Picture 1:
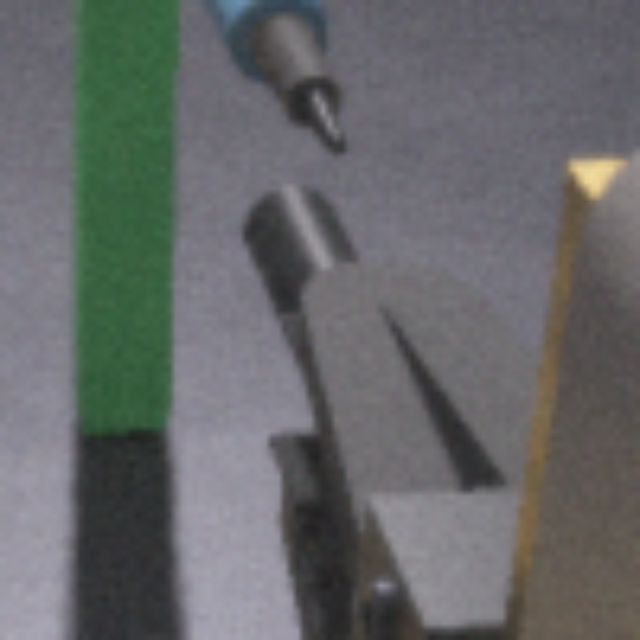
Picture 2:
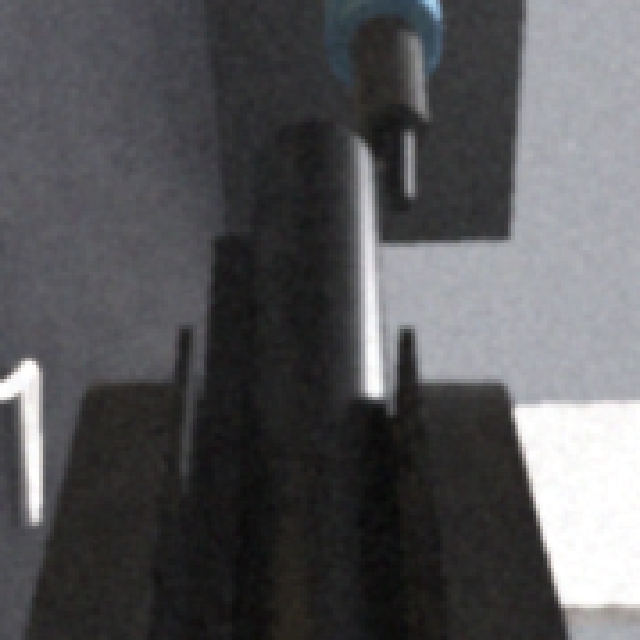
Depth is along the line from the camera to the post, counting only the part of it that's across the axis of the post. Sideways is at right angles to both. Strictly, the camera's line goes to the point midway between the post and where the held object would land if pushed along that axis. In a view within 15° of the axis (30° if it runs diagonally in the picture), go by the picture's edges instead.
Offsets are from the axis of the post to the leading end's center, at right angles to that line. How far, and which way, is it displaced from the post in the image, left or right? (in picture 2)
7 mm left
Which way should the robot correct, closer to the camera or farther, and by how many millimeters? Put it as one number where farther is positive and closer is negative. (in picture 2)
+5 mm
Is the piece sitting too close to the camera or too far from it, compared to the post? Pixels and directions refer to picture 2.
Too close
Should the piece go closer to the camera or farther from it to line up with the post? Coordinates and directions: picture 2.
Farther
